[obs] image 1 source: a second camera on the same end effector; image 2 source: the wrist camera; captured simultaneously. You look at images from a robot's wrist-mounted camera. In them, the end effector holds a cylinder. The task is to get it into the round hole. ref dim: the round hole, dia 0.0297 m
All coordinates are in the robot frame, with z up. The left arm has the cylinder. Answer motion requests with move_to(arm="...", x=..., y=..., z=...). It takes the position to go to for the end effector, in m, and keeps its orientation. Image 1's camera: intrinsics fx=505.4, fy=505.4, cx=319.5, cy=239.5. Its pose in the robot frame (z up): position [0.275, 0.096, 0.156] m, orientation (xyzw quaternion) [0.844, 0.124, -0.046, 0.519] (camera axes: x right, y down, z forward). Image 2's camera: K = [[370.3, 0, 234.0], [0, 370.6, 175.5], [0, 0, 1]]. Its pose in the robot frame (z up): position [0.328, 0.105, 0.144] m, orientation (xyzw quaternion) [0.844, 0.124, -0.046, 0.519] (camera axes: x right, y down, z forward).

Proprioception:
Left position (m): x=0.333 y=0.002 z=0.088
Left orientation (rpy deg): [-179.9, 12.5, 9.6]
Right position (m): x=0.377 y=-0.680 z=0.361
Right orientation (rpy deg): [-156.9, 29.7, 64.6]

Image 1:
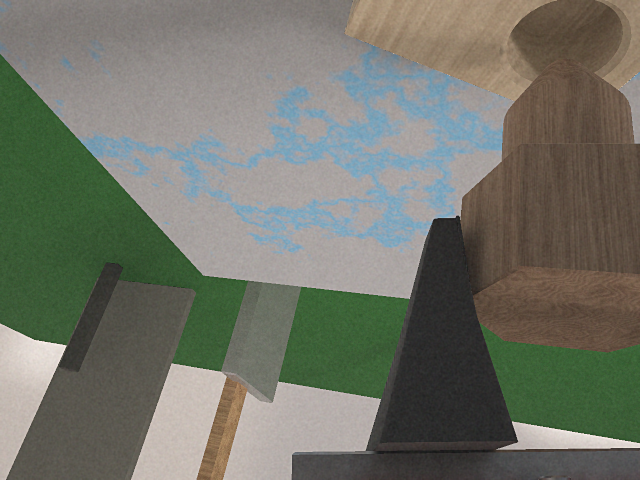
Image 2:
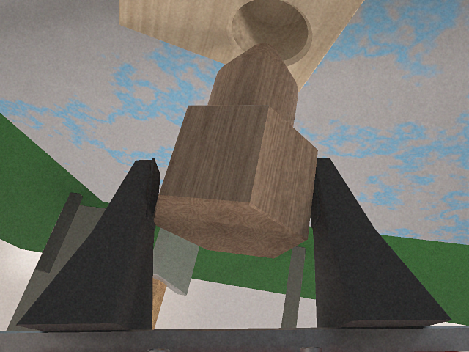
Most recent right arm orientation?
[-156.9, 29.7, 64.6]

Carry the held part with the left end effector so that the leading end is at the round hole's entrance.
move_to(arm="left", x=0.333, y=0.002, z=0.078)
